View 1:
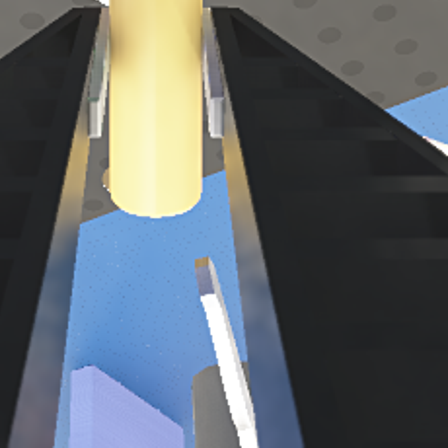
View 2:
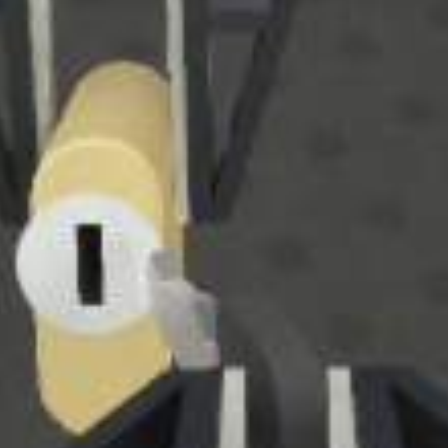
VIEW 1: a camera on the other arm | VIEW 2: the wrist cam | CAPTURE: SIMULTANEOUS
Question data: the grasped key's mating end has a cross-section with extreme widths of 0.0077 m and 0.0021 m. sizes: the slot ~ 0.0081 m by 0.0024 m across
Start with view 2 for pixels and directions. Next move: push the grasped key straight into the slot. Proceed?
Not yet. Tilt the grasped key's back end 14° left and 4° away from the camera, pivoting on its tip. Turn it 3° clockwise, as seen from its back end. Shift the grasped key 6.3 mm left and 4.3 mm away from the camera. Then slide it straight in.
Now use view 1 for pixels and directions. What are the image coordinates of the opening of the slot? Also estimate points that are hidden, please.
[150, 177]
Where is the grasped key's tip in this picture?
[201, 262]
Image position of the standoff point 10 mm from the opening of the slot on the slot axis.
[150, 244]
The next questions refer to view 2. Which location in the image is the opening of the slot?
[90, 264]
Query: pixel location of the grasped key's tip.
[158, 275]
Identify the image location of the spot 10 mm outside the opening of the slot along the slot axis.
[79, 299]
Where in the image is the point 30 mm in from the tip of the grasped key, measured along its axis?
[241, 397]
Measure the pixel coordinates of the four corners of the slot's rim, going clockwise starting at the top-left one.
[75, 223], [101, 223], [104, 305], [78, 305]
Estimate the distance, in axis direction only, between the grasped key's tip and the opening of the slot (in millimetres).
11.2 mm
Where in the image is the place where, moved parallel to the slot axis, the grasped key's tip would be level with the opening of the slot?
[166, 237]
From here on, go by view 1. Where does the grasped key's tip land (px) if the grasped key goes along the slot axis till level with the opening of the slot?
[202, 185]
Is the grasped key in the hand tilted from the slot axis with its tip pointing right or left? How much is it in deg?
left, 15°
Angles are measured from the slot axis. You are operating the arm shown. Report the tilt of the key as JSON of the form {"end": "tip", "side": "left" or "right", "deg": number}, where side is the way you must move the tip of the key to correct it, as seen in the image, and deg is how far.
{"end": "tip", "side": "right", "deg": 15}
